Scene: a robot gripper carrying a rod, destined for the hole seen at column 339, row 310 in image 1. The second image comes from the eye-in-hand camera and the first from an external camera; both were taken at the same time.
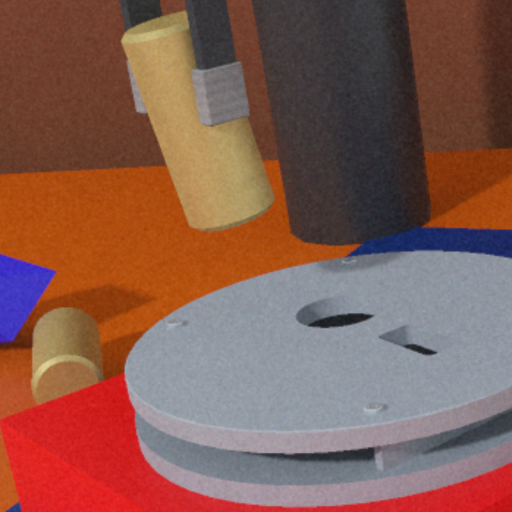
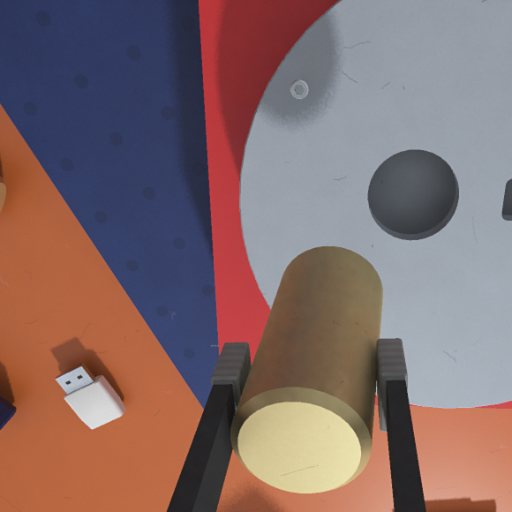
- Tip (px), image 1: [233, 215]
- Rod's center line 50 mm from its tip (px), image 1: [174, 49]
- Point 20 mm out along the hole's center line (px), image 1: [329, 247]
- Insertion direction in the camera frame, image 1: [0.07, 0.92, 0.38]
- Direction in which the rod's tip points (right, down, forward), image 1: [0.23, 0.88, 0.41]
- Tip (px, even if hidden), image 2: [332, 289]
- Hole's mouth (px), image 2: [413, 196]
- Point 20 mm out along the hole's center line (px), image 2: [420, 215]
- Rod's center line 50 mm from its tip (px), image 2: [305, 420]
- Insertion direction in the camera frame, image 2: [-0.01, -0.44, 0.90]
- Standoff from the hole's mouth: 30.5 mm
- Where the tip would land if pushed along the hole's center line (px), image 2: [334, 250]
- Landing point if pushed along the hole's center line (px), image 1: [251, 312]
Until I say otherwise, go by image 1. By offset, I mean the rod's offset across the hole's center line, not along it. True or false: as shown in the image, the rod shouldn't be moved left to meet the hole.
True
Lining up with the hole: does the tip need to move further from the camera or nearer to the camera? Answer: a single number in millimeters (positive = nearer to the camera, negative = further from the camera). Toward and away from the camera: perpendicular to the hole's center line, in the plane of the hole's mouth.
10.0
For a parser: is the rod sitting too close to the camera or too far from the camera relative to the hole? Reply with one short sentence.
It is too far from the camera.
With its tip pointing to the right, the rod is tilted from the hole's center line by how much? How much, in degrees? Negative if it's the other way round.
9
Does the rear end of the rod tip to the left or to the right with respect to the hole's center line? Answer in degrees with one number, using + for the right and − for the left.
-9
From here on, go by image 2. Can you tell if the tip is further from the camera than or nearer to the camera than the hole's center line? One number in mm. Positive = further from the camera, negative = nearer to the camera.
12.9
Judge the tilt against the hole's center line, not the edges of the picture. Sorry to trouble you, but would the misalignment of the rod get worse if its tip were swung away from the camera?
No
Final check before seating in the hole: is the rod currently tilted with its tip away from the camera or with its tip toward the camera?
It is tilted with its tip 7° toward the camera.
